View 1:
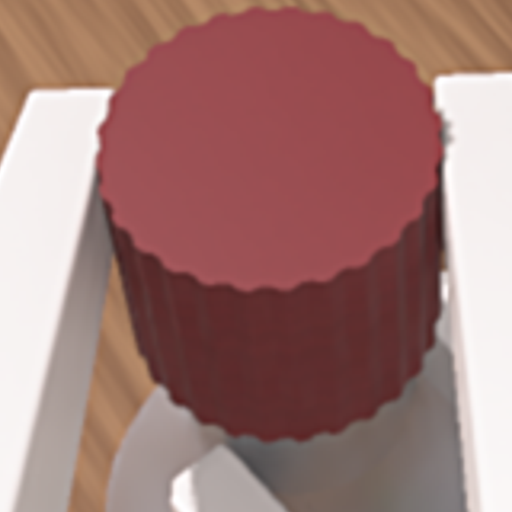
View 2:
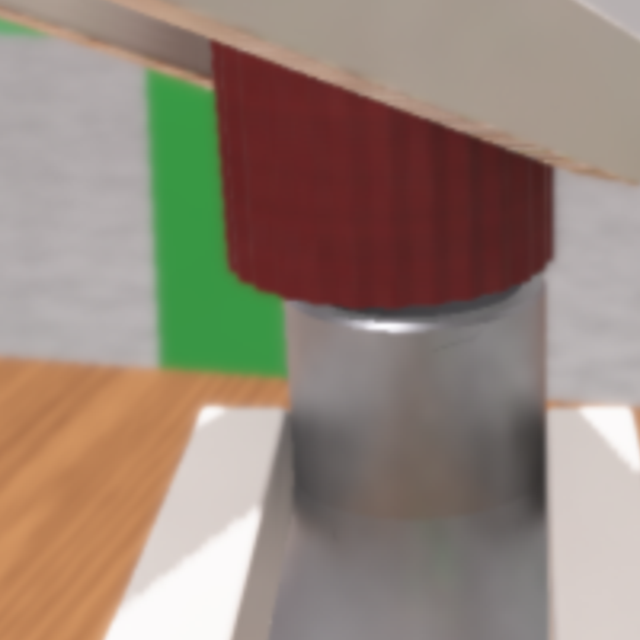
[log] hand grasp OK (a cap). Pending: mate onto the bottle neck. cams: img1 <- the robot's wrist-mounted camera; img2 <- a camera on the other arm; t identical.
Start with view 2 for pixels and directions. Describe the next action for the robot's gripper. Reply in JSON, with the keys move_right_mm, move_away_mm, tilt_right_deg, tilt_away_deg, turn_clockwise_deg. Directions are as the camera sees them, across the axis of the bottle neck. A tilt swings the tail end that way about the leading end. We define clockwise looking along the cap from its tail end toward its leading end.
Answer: {"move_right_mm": 1.8, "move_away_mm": 1.8, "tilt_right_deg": 0, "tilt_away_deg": 0, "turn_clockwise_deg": 0}
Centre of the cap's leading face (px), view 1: (287, 302)
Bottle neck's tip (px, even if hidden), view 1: (290, 295)
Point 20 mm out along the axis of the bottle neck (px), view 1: (276, 159)
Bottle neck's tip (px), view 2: (415, 281)
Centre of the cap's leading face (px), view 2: (392, 254)
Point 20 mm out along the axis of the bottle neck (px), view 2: (408, 34)
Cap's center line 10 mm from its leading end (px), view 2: (387, 130)
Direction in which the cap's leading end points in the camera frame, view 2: [0.01, 0.92, 0.39]
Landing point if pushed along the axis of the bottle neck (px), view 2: (393, 288)
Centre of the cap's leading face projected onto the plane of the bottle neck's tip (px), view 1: (289, 320)
